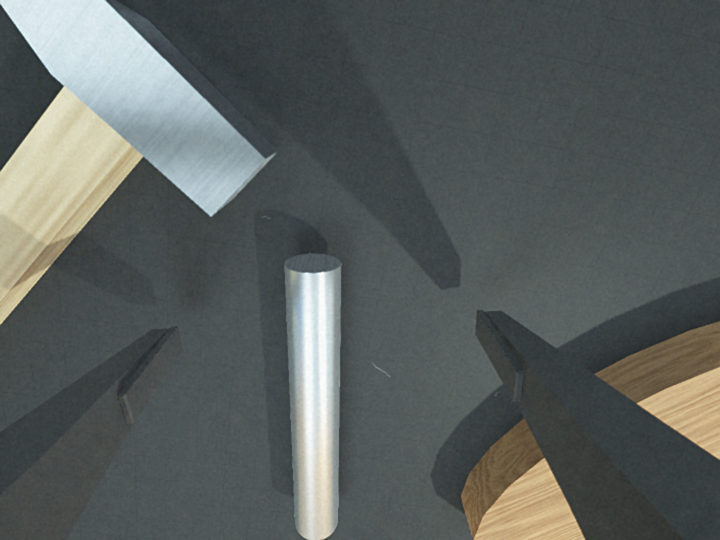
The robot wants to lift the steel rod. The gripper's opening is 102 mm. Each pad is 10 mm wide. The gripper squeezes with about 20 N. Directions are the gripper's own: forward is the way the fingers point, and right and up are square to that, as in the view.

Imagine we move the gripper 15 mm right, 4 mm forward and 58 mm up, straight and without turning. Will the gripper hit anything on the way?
Yes
